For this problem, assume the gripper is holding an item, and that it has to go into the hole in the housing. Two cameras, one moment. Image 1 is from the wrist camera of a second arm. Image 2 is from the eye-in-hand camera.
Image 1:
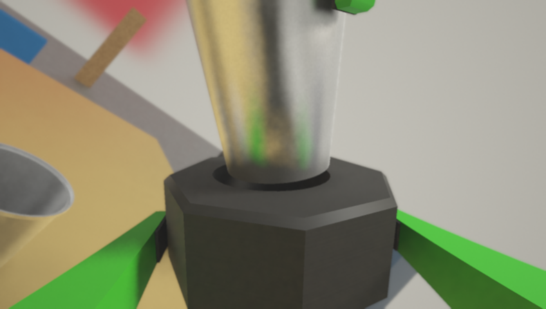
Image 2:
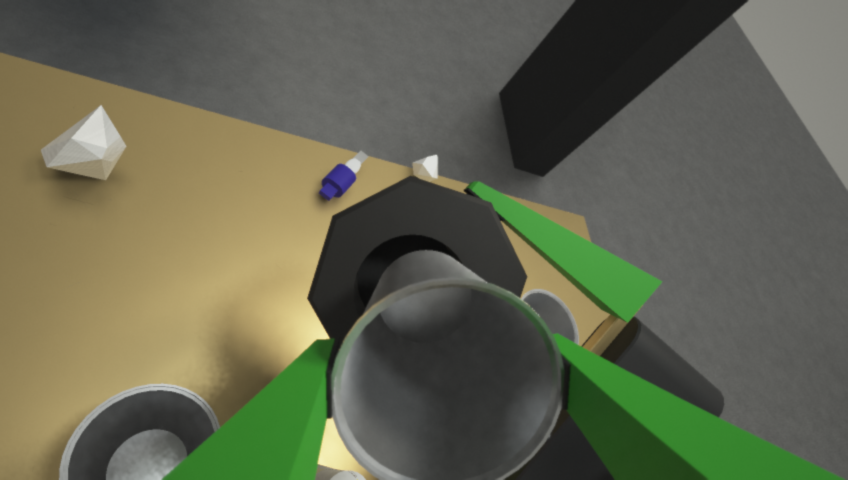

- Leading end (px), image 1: (278, 164)
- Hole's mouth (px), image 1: (271, 172)
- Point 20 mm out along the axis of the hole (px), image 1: (272, 124)
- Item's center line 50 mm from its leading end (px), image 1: (268, 31)
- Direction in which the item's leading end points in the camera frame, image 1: [0.07, 0.96, 0.28]
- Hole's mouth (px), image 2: (412, 292)
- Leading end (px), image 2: (425, 298)
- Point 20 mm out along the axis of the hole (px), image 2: (415, 303)
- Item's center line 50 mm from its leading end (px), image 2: (439, 353)
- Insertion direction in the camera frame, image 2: [-0.09, -0.09, 0.99]
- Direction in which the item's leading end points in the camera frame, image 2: [-0.08, -0.20, 0.98]
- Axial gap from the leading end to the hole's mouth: 4.6 mm
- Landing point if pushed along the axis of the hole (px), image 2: (424, 295)
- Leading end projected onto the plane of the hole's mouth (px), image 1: (277, 175)

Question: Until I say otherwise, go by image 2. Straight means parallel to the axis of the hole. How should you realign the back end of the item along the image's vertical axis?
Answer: Tilt it up

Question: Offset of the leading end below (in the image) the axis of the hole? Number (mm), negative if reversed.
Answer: 1.5

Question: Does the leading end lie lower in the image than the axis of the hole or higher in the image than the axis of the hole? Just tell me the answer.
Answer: Lower
